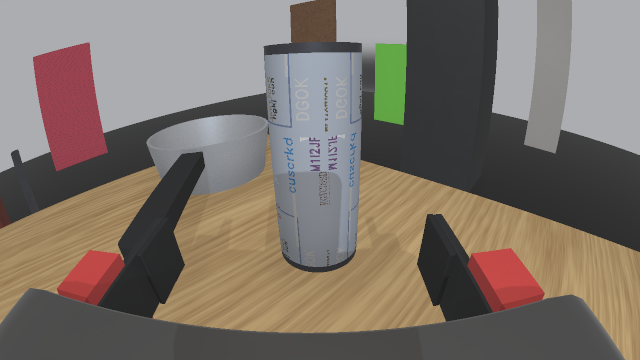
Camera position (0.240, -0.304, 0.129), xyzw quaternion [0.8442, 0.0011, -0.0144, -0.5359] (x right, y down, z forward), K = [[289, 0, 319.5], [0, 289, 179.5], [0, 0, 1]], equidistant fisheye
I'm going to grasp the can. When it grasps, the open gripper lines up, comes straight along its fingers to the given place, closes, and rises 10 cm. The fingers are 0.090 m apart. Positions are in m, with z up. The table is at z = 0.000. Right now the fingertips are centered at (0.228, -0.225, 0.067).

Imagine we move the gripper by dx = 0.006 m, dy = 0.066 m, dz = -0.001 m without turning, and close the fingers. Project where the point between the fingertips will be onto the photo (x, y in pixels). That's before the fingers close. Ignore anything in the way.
(317, 170)

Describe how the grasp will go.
It slips out as the fingers close.
